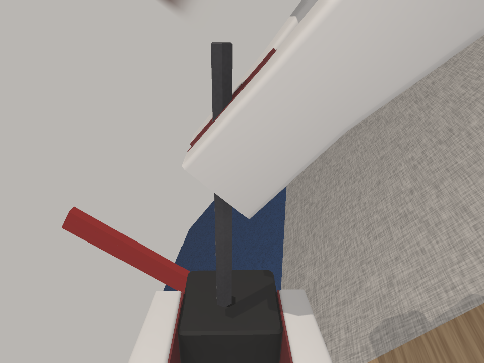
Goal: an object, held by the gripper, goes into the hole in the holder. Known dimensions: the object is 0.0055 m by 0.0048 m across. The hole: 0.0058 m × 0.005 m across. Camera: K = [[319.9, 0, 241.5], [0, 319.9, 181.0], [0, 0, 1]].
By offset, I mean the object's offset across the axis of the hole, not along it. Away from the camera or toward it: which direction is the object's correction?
Away from the camera.
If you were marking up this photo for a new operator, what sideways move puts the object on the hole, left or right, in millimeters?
Right, 2 mm
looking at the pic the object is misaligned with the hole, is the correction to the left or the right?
to the right
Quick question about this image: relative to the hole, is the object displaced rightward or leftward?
It's displaced leftward.
